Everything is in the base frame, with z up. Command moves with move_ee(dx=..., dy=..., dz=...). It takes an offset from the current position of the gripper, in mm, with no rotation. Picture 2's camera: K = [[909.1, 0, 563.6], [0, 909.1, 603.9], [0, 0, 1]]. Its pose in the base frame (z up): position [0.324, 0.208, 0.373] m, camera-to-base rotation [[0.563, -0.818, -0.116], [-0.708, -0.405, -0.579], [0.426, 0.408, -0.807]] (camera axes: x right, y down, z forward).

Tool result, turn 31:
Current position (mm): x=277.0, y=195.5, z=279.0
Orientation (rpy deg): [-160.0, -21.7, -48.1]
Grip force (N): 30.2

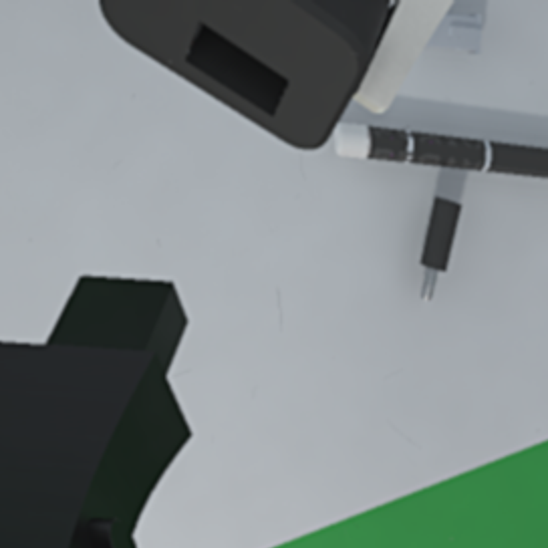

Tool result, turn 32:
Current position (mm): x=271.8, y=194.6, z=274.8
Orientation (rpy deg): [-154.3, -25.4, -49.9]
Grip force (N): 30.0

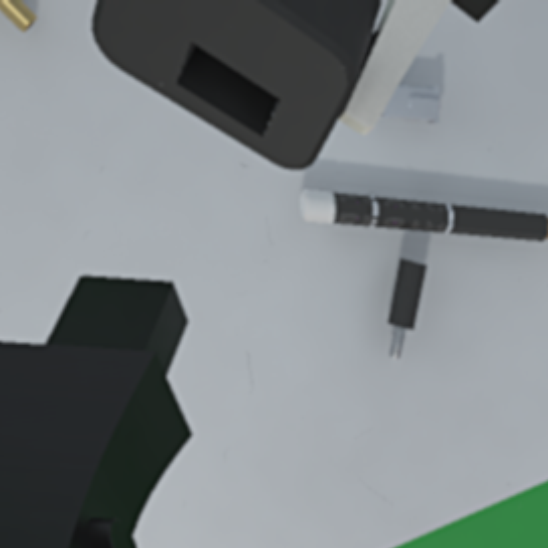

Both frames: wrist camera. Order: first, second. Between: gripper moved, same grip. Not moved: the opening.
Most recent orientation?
[-154.3, -25.4, -49.9]
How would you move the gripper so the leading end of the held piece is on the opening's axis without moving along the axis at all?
move_ee(dx=4.4, dy=0.9, dz=3.9)
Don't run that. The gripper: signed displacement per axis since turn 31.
x=-5.2, y=-0.9, z=-4.2
